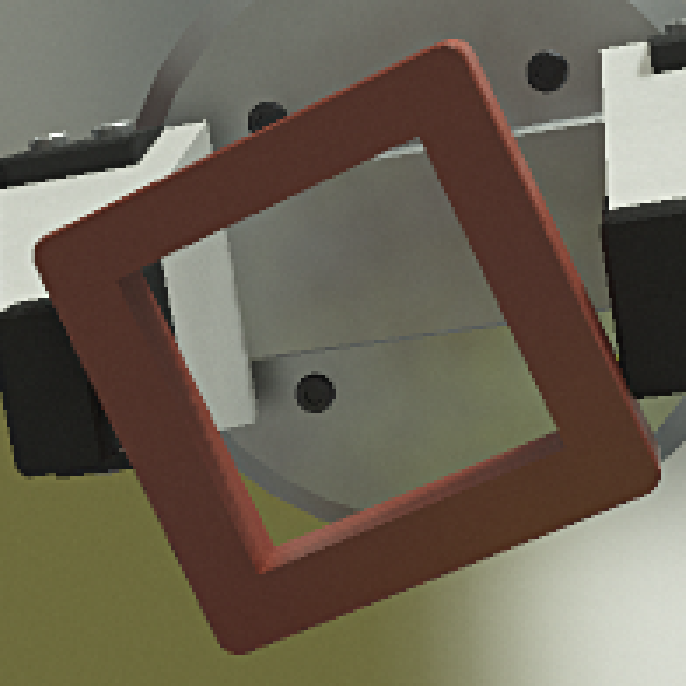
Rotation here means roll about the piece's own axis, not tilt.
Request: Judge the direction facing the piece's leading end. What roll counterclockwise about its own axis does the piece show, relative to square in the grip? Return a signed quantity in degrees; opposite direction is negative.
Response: +16
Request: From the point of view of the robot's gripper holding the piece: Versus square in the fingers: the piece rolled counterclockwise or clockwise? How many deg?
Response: clockwise, 16°
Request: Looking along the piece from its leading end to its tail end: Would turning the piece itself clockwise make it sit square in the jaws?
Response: yes
